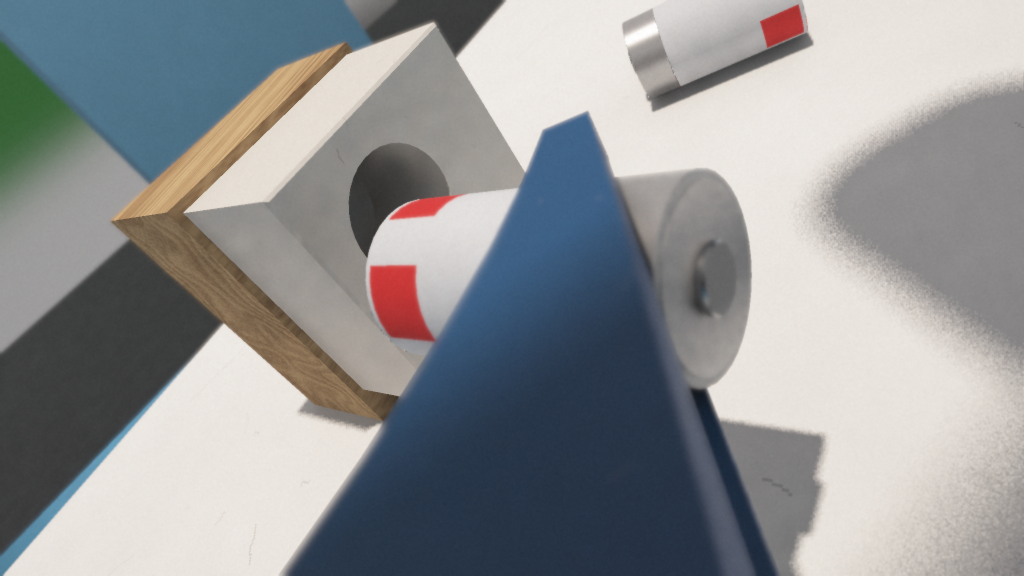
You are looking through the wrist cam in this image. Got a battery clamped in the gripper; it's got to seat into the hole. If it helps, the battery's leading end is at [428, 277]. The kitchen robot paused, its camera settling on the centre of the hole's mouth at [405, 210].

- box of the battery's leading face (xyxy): [364, 199, 481, 354]
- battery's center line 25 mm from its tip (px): [544, 277]
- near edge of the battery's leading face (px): [364, 284]
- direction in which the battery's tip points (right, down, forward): [-0.75, -0.02, 0.66]
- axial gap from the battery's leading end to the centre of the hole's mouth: 22.5 mm
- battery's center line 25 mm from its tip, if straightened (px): [544, 277]
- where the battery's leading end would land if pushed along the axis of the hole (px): [349, 276]
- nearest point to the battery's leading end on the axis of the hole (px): [484, 202]

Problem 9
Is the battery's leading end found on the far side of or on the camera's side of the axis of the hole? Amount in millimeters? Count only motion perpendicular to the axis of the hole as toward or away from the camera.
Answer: 14.6 mm to the camera's side

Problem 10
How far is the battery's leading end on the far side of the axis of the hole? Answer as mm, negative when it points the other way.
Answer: -14.6

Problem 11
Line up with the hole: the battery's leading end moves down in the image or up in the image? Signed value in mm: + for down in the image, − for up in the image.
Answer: -12.4
